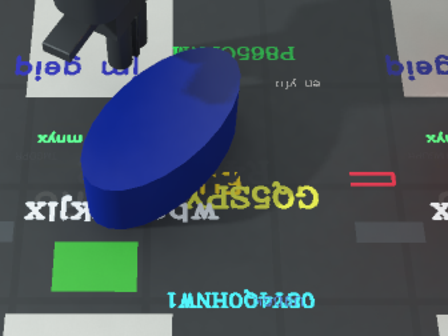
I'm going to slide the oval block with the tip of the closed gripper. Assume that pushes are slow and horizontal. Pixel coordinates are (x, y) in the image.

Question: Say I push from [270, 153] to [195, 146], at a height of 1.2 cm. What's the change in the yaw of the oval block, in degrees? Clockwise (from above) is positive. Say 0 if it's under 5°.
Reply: 0
